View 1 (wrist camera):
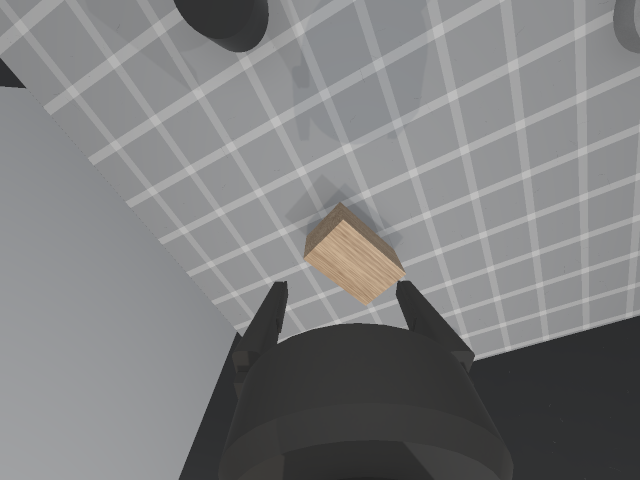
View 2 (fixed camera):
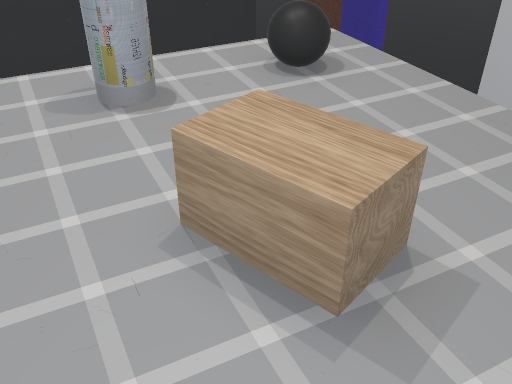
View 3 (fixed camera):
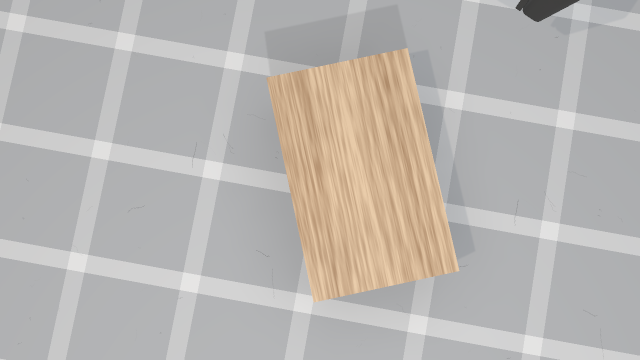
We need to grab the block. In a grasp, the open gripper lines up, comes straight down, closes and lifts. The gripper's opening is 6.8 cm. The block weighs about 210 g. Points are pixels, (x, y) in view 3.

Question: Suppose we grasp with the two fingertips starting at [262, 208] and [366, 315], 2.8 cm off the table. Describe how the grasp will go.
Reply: It slips out as the fingers close.
